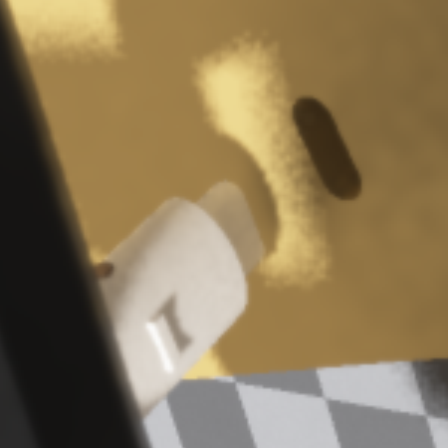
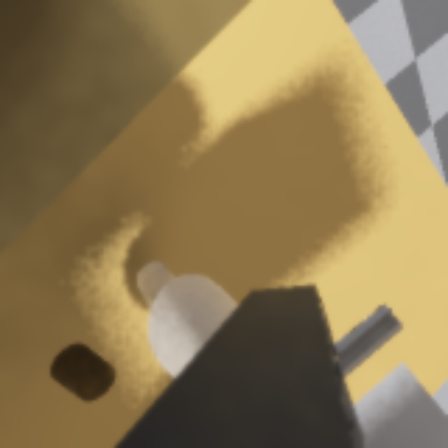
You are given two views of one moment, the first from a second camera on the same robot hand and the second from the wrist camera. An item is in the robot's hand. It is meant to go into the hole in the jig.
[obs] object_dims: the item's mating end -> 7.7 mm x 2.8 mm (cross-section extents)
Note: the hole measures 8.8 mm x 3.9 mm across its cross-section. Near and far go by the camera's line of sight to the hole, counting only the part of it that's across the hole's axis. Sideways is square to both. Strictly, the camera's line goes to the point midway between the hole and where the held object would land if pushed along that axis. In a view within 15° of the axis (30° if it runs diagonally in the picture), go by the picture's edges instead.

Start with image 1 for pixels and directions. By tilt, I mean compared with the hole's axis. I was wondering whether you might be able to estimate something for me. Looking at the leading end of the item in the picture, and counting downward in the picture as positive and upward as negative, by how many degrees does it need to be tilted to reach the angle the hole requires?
+7°
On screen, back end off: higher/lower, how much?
Lower, 7°
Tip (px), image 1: (241, 219)
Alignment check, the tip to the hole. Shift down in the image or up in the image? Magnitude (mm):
Up, 0.4 mm
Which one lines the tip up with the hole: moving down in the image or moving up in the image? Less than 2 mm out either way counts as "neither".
neither
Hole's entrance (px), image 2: (83, 372)
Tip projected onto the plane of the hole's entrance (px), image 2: (143, 276)
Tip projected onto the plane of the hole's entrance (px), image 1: (260, 205)
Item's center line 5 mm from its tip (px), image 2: (188, 323)
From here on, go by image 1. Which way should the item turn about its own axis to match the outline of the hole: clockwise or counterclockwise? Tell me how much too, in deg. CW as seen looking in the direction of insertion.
Counterclockwise, 14°
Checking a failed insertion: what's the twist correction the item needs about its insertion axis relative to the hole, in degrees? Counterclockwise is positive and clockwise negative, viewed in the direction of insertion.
14°
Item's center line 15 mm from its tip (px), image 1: (127, 334)
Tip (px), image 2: (159, 293)
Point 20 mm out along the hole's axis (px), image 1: (155, 275)
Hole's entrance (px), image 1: (326, 149)
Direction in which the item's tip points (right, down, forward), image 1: [0.60, -0.50, 0.62]
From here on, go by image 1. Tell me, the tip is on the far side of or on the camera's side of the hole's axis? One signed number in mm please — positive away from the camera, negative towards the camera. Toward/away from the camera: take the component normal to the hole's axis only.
9.9
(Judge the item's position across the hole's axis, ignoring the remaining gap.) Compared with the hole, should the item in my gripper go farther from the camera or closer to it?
It should go closer to the camera.
